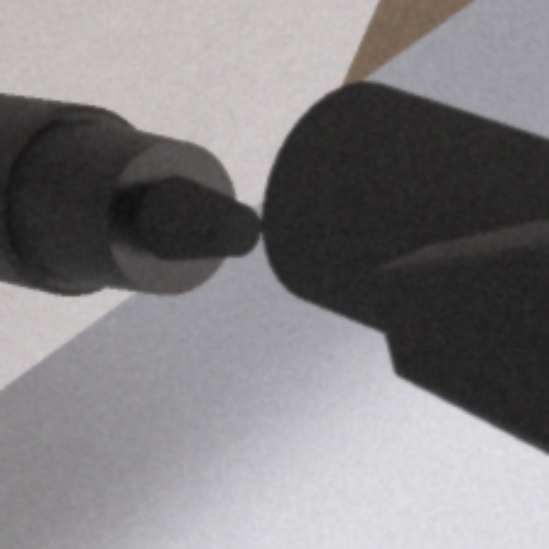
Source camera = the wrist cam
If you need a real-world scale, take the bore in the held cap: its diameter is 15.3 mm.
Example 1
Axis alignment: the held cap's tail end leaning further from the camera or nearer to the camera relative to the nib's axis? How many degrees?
Further, 7 deg

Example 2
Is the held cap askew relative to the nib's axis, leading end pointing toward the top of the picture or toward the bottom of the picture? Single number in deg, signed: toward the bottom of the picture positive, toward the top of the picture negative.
-9

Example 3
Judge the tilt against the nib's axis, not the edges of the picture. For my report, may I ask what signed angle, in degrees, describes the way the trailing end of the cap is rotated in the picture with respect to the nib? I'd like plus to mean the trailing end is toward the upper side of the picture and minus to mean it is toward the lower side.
-9°

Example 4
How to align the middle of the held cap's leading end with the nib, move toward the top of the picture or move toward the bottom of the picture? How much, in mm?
Down, 4.4 mm

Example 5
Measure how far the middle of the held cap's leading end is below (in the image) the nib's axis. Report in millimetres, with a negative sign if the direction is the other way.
-4.4
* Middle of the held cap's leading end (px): (345, 192)
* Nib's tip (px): (239, 230)
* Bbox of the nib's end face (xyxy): [218, 204, 261, 257]
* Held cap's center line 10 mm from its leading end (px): (440, 227)
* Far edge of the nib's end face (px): (261, 233)
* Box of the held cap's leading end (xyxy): [259, 80, 424, 302]
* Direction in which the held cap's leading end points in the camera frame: [-0.80, -0.28, 0.53]
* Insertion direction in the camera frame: [-0.76, -0.12, 0.64]
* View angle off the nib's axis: 38 deg
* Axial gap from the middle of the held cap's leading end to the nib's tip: 12.2 mm
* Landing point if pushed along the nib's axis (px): (246, 176)
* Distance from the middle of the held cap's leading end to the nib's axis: 4.4 mm
